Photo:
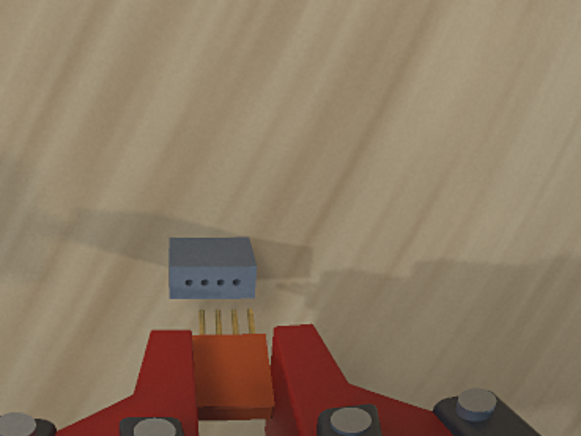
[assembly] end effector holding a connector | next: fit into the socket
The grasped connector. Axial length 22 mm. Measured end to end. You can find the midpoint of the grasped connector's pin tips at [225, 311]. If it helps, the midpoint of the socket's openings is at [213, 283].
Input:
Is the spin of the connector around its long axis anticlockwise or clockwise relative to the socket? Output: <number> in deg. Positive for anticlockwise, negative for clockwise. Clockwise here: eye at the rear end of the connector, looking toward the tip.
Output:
1
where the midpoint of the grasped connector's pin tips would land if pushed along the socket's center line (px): [224, 301]
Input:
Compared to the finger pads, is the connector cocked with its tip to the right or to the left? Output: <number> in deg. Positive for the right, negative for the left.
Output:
1
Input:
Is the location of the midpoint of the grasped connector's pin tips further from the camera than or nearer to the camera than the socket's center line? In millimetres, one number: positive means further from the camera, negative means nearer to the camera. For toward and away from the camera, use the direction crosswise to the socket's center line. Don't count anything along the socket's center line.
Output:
3.9
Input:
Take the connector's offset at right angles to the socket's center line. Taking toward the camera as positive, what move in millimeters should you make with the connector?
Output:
3.9 mm
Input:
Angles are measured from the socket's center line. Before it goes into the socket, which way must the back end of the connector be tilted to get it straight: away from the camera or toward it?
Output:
The back end must be tilted 13° toward the camera.
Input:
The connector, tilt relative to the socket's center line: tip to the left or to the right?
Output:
right
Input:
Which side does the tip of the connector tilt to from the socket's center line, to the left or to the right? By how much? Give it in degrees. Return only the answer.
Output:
3° right
